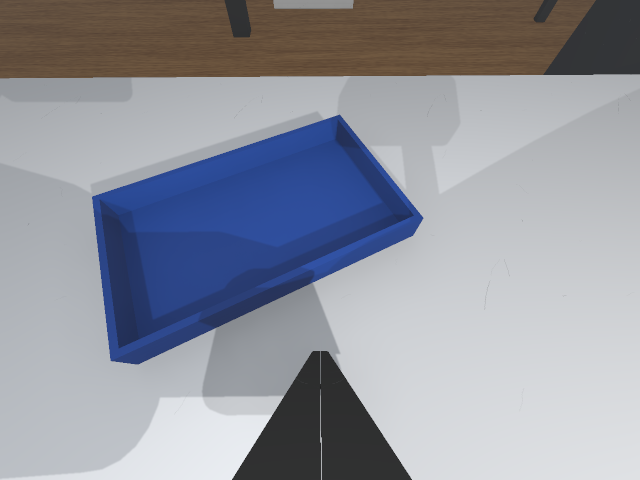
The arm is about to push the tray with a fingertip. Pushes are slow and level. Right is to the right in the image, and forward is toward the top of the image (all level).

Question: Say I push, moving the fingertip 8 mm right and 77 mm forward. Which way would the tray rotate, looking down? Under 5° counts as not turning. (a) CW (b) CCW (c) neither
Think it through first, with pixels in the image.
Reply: The push goes from [320, 353] to [333, 222].
In the image, it goes mostly up.
The center of mass is at [258, 220].
The push's line passes right of the center of mass.
Pushing up, right of the center of mass, turns it counterclockwise.
Answer: b

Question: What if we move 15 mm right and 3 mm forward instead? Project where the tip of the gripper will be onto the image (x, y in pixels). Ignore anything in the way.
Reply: [350, 348]

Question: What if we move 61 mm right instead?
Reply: [442, 353]

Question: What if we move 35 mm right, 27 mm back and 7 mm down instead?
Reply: [394, 417]

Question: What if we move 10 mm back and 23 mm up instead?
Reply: [320, 374]
